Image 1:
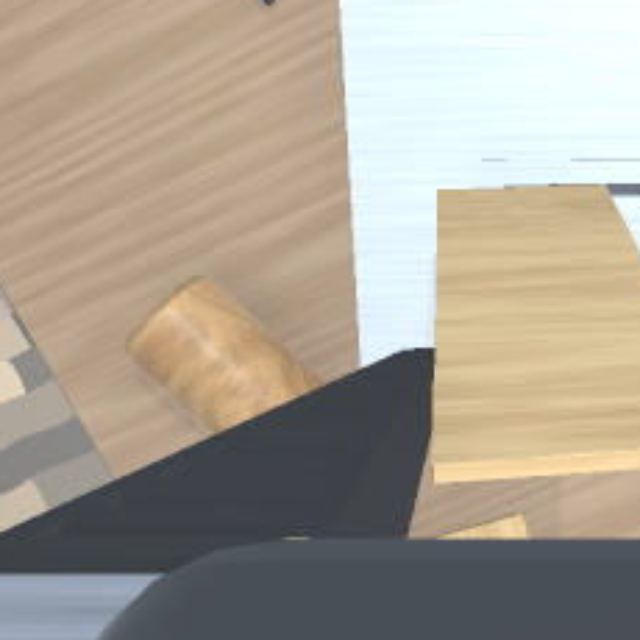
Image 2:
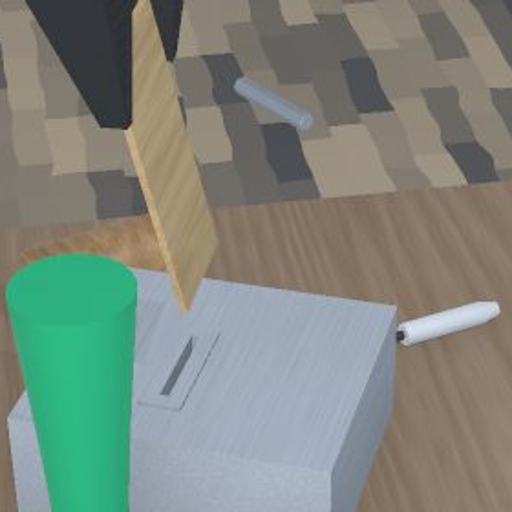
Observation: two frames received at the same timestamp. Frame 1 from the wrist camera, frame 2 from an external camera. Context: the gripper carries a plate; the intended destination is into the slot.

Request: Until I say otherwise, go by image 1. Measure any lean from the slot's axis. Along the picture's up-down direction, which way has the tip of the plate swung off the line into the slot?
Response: Upward
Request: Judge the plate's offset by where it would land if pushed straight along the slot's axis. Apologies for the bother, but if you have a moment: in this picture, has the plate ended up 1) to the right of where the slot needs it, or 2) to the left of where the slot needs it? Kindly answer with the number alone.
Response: 2
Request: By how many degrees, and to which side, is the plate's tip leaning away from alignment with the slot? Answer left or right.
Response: 10 degrees, left
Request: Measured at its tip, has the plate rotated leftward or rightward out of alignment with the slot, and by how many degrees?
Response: Leftward, 10°
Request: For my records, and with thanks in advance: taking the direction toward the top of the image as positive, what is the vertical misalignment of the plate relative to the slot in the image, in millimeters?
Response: +4.4 mm
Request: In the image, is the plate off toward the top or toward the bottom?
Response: Top
